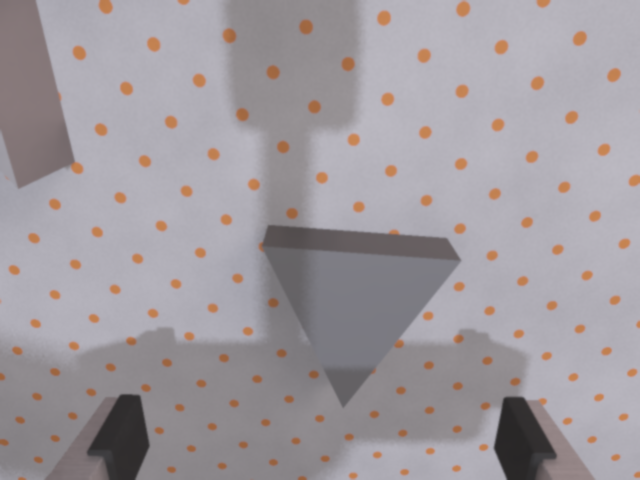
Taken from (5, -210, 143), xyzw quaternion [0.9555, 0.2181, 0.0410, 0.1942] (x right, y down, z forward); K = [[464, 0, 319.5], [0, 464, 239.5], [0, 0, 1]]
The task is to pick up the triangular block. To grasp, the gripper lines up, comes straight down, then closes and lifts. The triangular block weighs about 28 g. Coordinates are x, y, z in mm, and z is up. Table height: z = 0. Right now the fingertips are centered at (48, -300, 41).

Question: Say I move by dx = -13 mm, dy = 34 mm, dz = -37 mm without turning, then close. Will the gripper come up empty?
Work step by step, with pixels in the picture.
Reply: Open fingertips: (178, 252) and (485, 254)
Their height above the table: 4 mm
Way in: clear.
The fingers overlap it by 14 mm from their tips.
Width at the pads: 59 mm
Once gripped, the pads press on it head-on.
Weight: about 28 g
Center of mass: (353, 296), 15 mm horizontally from the middle of where it's gripped
The pads can hold that.
Answer: No.

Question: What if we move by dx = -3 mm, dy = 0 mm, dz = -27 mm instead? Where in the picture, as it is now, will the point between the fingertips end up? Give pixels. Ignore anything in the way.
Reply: (313, 358)

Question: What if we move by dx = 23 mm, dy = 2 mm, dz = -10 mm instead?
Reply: (389, 416)
